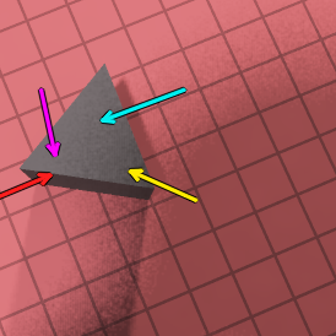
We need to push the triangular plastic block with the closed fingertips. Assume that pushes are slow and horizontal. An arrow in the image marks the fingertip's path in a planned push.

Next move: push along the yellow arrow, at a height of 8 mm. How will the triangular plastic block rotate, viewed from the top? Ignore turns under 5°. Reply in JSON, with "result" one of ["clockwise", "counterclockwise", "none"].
{"result": "clockwise"}
